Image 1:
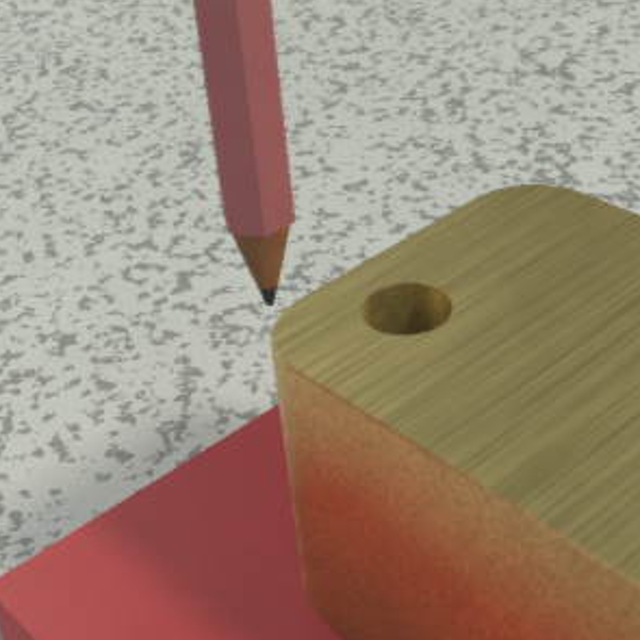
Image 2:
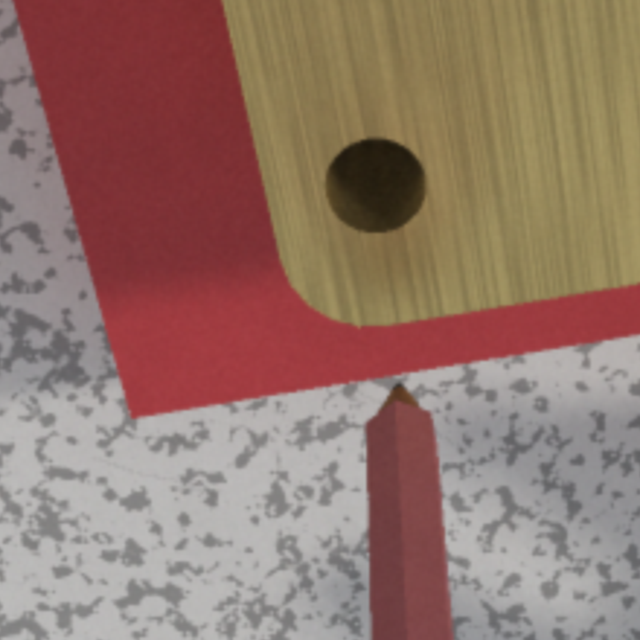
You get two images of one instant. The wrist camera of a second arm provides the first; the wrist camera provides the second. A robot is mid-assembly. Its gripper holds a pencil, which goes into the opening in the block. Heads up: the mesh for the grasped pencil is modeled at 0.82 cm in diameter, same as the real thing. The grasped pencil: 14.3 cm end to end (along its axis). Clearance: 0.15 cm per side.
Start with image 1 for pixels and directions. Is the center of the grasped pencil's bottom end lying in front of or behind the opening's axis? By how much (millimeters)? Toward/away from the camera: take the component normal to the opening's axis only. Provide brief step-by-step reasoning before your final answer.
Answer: Image 1: leading end at [270, 304], opening at [406, 308]
Image 2: leading end at [399, 385], opening at [375, 186]
Let g be the gap along the axis, d the offset away from image 1's camera, and s the offset to the right in image 1
s ≈ -15.7 mm
In image 1 it looks 1.4 mm out along the axis: 0.82 g + 0.57 d + 0.03 s = 1.4
In image 2 it looks 0.8 mm across the axis (right is positive): -0.83 d + 0.55 s = 0.8
Solving: g = 10.2 mm, d = -11.4 mm
So: 11.4 mm in front
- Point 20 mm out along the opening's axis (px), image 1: [396, 164]
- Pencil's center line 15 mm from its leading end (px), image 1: [254, 184]
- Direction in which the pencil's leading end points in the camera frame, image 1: [0.10, 0.85, 0.51]
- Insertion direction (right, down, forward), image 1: [0.10, 0.84, 0.53]
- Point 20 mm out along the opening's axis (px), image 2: [382, 265]
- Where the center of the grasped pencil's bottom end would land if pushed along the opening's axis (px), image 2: [395, 342]
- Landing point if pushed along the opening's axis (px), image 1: [280, 377]
